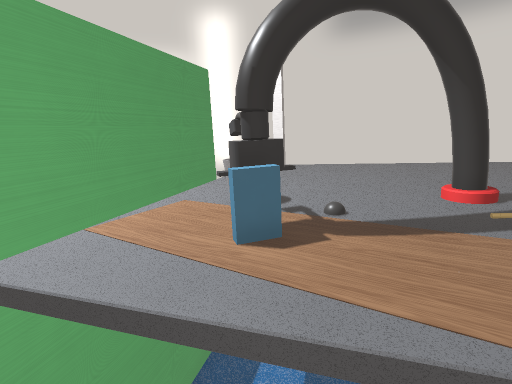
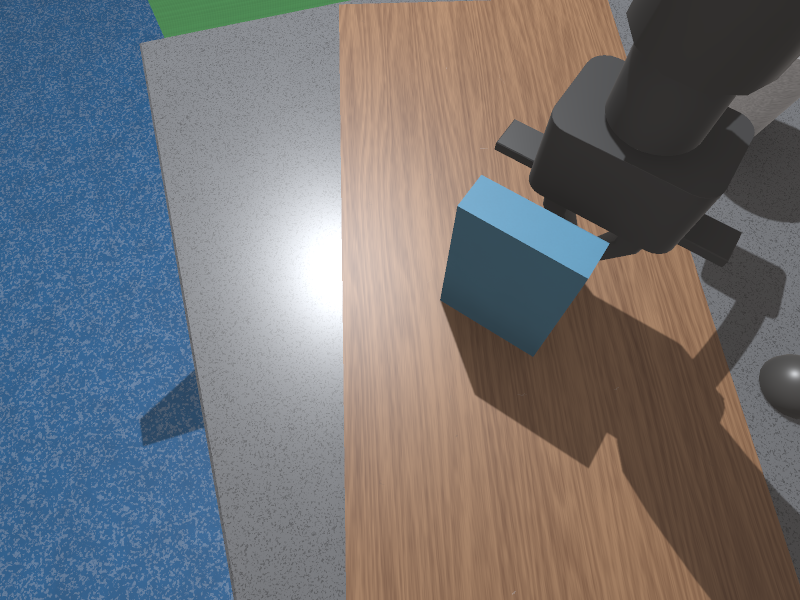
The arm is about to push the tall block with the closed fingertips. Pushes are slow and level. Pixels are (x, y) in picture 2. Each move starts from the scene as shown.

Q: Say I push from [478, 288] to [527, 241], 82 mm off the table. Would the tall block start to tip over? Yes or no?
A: Yes

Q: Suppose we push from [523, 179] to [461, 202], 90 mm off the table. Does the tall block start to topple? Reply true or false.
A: true
